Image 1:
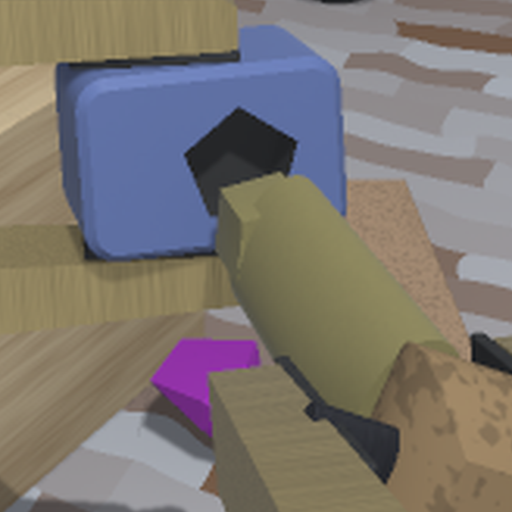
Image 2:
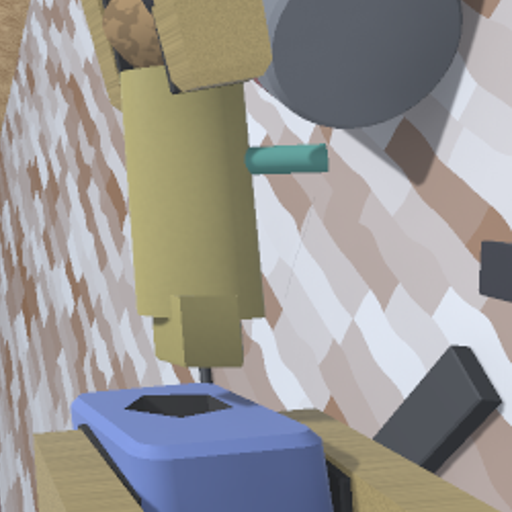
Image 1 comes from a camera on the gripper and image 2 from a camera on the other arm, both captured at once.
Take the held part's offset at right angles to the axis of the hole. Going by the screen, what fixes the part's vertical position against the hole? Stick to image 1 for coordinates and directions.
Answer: Bring it higher

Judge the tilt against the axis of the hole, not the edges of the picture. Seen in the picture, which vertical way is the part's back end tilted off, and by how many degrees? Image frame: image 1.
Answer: Down, 3°

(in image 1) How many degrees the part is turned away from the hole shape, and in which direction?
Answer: 26° clockwise
